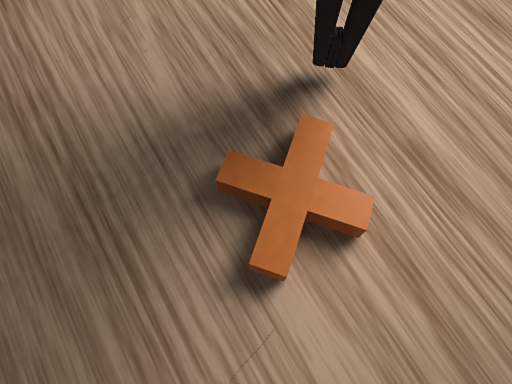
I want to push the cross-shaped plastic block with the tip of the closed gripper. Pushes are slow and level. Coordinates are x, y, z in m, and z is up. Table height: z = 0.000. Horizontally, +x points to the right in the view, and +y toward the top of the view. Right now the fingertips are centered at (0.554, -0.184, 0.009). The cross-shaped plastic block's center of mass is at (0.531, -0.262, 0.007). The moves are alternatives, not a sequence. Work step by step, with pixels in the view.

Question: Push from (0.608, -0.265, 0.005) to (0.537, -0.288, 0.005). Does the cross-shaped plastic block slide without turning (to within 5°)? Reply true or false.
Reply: Center of mass: (293, 193)
Path: (447, 201) to (305, 246)
Looking along the push, its line passes 0.026 m left of the center of mass.
Pushing on the left turns it clockwise.
Answer: false

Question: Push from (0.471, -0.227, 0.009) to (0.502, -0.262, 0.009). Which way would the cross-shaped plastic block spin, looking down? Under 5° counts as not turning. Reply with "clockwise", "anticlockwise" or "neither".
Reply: Center of mass: (293, 193)
Path: (174, 127) to (233, 190)
Looking along the push, its line passes 0.021 m right of the center of mass.
Pushing on the right turns it counterclockwise.
Answer: anticlockwise

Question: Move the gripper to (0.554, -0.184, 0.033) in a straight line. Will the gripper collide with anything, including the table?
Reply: Path of the gripper's tip: (329, 62) to (338, 30)
Height above the table: 0.009 m to 0.033 m
Nothing is in the way.
Answer: No.

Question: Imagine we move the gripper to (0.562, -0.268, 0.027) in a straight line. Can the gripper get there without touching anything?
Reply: Path of the gripper's tip: (329, 62) to (369, 188)
Height above the table: 0.009 m to 0.027 m
Nothing is in the way.
Answer: Yes

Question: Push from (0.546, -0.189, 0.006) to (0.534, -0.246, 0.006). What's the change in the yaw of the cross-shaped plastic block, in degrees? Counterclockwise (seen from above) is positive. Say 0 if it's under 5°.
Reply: Center of mass: (293, 193)
Path: (313, 73) to (296, 165)
Looking along the push, its line passes 0.001 m right of the center of mass.
That leaves almost no lever to turn it.
Answer: 0
